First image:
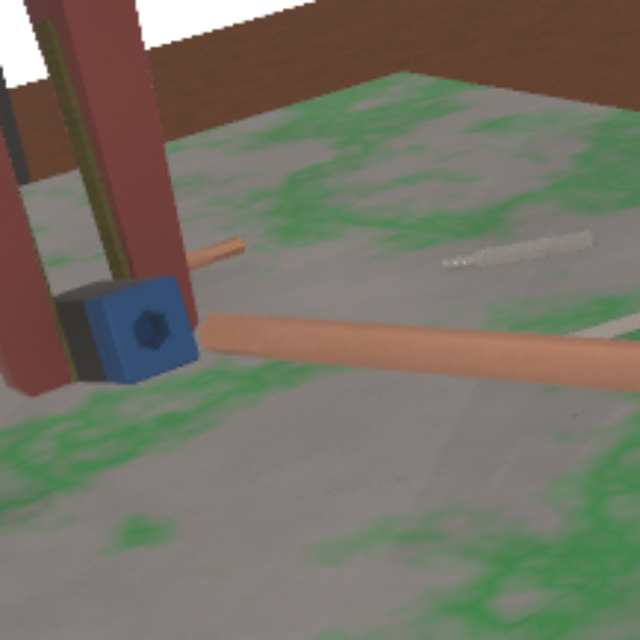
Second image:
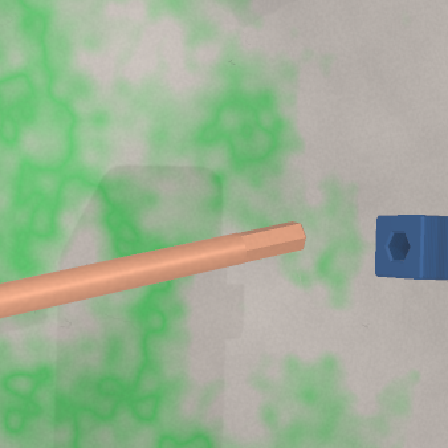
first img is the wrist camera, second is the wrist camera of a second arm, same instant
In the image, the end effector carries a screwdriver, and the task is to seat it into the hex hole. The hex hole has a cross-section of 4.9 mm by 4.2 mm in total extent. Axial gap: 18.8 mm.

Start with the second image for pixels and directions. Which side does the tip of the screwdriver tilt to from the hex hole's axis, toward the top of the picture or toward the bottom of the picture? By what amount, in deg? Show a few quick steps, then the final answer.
Tip at (299, 235)
30 mm back along its center line: (109, 276)
If it were straight, that would be at (117, 228)
The difference has a component of 49.4 px toward the bottom of the picture
At about 7.33 px/mm, that's 49.4 / 7.33 = 6.7 mm
Its rear end leans asin(6.7 / 30) = 13° that way, so its tip points toward the top of the picture
=> 13° up
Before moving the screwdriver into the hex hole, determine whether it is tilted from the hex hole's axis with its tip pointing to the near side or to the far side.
near side
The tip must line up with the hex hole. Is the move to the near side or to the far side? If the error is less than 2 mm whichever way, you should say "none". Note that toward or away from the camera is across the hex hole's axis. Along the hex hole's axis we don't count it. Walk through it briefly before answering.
The second image: tip at (299, 235), hex hole at (397, 246)
The first image: tip at (212, 333), hex hole at (153, 329)
Let g be the gap along the axis, d the offset away from the second image's camera, and s the offset downward in the second image
s ≈ -1.2 mm
In the second image it looks 13.9 mm out along the axis: 0.74 g + 0.67 d = 13.9
In the first image it looks 0.5 mm across the axis (down is positive): 0.96 d - 0.3 s = 0.5
Solving: g = 18.7 mm, d = 0.1 mm
=> none
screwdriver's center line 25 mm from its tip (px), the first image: (373, 345)
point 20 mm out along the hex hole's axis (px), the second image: (292, 243)
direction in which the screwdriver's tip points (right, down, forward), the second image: [0.93, -0.19, 0.30]
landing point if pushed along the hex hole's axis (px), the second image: (397, 238)
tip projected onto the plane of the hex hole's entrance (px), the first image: (144, 333)
